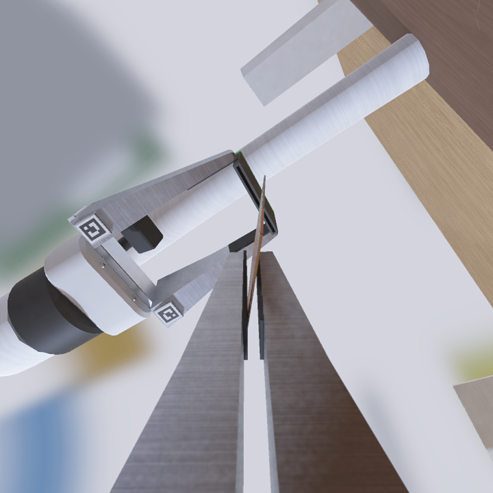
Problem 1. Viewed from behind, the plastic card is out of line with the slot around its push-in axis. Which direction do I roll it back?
Counterclockwise

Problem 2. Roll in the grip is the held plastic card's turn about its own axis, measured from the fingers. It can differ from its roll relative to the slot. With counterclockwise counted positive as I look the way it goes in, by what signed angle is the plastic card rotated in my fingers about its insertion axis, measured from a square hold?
-9°

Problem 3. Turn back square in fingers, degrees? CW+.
-9°

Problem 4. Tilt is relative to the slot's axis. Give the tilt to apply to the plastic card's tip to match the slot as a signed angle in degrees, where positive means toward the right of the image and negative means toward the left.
-4°

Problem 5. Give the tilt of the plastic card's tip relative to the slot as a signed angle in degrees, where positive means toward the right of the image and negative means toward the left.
+4°

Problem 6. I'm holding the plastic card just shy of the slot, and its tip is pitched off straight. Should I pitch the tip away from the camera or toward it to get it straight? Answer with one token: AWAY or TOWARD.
TOWARD

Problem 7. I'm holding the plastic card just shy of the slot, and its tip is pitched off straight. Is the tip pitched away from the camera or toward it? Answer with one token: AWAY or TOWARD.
AWAY
